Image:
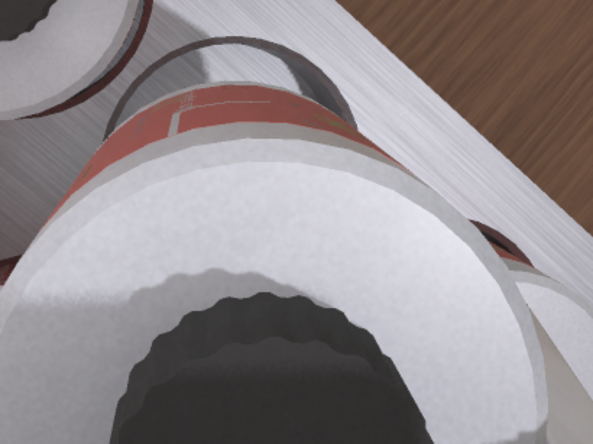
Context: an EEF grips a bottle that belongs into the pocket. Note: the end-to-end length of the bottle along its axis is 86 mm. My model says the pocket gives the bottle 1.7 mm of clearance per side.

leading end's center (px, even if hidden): (233, 243)
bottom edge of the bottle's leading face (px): (233, 390)
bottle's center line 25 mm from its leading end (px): (240, 286)
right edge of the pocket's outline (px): (355, 166)
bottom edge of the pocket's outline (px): (234, 291)
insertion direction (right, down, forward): [-0.14, -0.07, 0.99]
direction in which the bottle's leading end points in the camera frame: [-0.07, -0.10, 0.99]
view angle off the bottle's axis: 16°

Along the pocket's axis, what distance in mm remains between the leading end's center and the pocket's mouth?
Can't tell exactly when looking along the axis: probably 53 to 77 mm. A look from the side would settle it.
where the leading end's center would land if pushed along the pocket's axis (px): (205, 185)

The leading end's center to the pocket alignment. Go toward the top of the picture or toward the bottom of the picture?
up

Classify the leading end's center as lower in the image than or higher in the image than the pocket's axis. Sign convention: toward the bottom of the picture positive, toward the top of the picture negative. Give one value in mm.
4.1

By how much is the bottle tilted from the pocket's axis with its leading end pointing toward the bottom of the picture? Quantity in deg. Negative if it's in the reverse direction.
-2

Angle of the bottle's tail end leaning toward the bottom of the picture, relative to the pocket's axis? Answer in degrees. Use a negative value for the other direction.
2
